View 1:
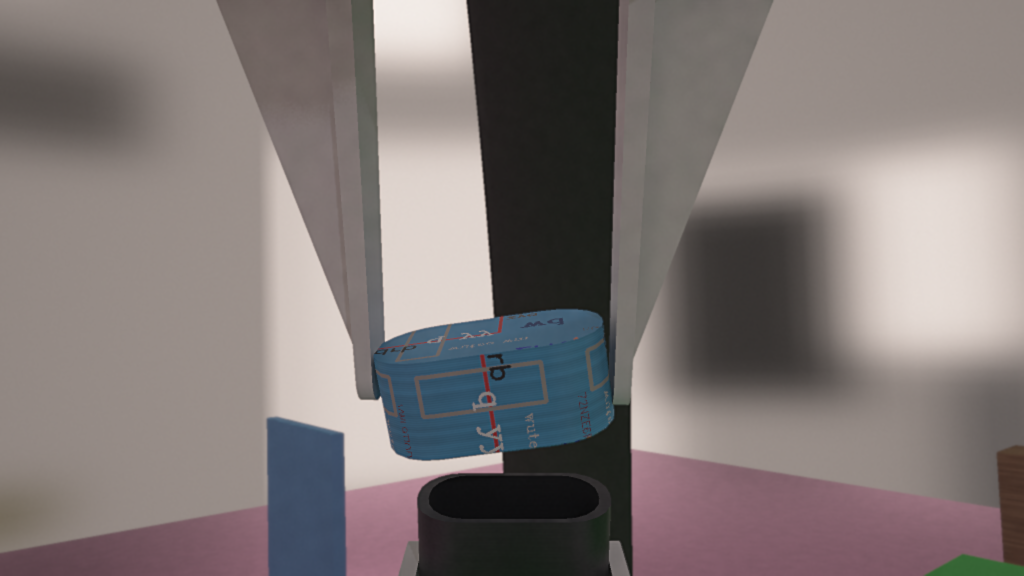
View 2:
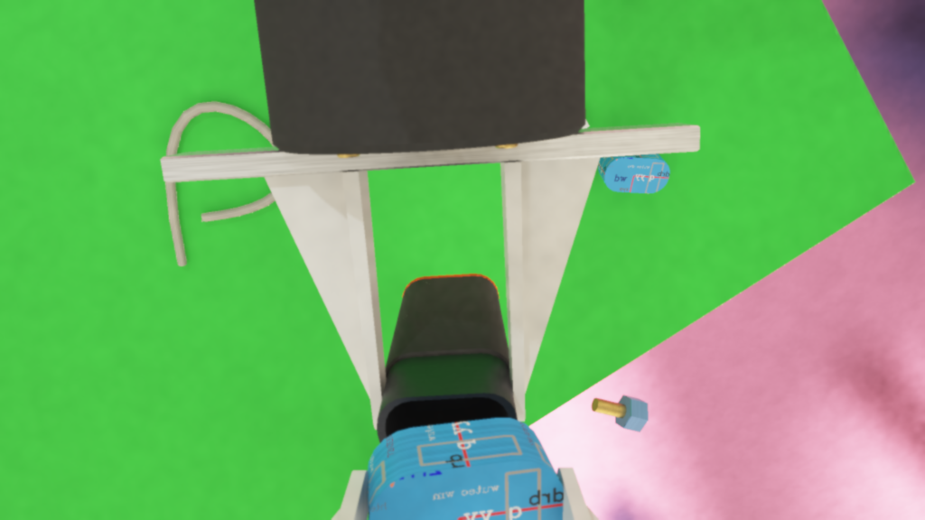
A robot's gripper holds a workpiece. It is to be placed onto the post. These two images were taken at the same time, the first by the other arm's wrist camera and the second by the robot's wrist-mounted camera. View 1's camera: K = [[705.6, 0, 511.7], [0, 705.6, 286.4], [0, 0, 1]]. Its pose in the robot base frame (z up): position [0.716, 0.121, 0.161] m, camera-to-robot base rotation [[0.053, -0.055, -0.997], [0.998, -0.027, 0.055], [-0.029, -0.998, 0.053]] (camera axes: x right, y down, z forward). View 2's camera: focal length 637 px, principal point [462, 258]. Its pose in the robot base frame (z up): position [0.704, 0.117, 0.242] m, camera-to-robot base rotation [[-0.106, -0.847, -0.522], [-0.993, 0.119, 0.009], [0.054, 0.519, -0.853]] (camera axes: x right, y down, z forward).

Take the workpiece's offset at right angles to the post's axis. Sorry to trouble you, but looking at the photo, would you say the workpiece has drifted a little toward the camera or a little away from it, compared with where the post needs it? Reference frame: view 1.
away

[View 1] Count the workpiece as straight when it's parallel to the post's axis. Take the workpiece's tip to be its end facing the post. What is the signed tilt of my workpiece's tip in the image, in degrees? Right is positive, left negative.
8°

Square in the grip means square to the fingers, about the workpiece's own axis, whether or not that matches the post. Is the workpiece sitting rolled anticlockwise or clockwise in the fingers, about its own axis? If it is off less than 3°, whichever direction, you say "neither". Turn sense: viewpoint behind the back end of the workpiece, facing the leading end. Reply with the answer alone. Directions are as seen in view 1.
neither

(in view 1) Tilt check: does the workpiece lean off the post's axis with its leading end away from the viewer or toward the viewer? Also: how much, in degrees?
Toward, 1°
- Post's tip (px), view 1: [513, 495]
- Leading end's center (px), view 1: [502, 425]
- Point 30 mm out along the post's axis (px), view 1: [514, 334]
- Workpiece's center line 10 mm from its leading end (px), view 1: [493, 372]
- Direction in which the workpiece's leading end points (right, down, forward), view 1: [0.15, 0.97, 0.20]
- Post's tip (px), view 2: [447, 427]
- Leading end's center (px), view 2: [456, 466]
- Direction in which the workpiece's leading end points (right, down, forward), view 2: [-0.16, -0.27, 0.95]
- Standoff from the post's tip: 12.1 mm
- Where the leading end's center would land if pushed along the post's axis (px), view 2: [456, 437]
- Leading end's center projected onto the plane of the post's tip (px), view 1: [502, 487]
